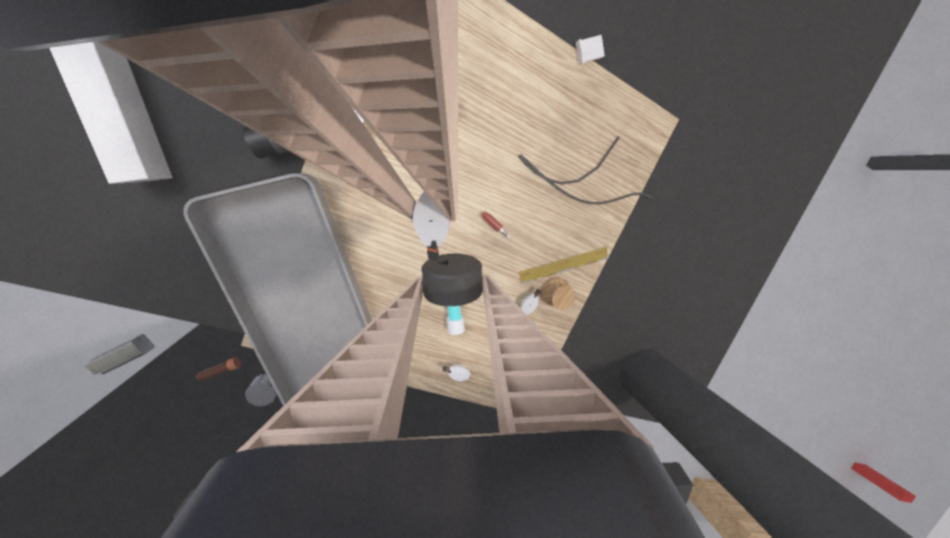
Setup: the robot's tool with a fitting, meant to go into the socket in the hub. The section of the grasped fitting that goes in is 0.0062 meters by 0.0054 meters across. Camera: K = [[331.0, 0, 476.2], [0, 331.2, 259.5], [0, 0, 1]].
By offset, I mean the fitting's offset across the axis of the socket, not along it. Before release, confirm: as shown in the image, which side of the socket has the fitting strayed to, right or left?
Left
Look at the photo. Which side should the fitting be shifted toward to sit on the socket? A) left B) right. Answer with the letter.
B
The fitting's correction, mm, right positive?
4.6 mm
